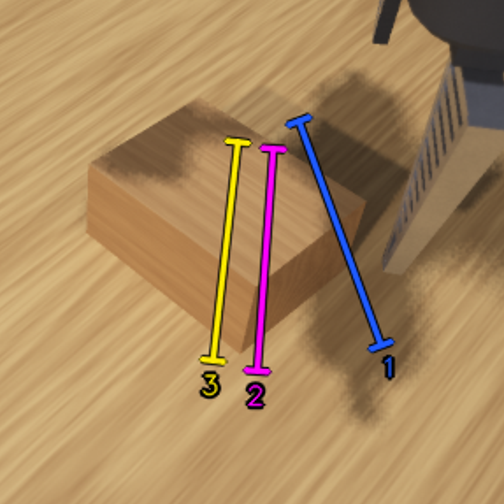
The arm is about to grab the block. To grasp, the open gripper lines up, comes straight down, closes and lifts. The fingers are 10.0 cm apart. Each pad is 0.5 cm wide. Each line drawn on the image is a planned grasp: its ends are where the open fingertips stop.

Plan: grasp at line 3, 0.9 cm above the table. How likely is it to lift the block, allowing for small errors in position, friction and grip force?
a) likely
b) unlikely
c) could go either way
a
